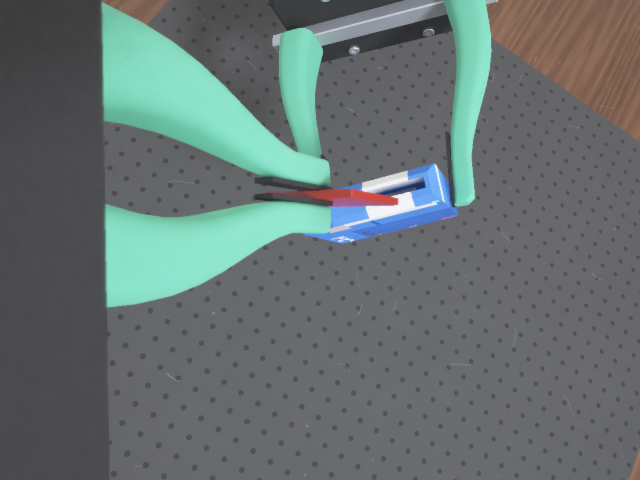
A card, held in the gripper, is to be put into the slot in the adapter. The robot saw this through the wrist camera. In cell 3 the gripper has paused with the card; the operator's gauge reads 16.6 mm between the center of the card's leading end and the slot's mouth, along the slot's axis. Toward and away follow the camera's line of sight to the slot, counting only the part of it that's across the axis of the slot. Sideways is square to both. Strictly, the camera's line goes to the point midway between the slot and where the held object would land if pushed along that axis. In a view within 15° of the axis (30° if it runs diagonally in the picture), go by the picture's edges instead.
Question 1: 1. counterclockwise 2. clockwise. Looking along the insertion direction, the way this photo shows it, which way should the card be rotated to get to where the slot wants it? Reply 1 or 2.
1

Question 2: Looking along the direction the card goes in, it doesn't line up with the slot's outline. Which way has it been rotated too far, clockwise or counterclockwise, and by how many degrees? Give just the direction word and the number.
clockwise 14

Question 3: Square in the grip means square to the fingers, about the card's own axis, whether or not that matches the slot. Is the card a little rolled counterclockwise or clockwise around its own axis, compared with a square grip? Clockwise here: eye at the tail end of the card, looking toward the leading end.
Clockwise

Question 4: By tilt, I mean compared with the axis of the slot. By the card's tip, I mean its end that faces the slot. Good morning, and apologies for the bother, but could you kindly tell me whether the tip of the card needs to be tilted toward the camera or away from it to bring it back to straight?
Away

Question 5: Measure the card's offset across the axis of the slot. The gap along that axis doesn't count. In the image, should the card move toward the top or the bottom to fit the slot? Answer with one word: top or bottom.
top

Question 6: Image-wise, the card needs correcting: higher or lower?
Higher
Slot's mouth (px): [385, 192]
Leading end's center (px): [359, 202]
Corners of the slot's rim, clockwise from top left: [345, 196], [423, 176], [425, 187], [348, 207]
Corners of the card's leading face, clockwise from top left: [322, 200], [398, 198], [398, 205], [322, 207]
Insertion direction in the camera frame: [0.32, 0.07, 0.94]
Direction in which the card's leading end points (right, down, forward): [0.44, 0.00, 0.90]
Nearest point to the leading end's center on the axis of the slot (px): [371, 183]
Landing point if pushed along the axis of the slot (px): [373, 209]
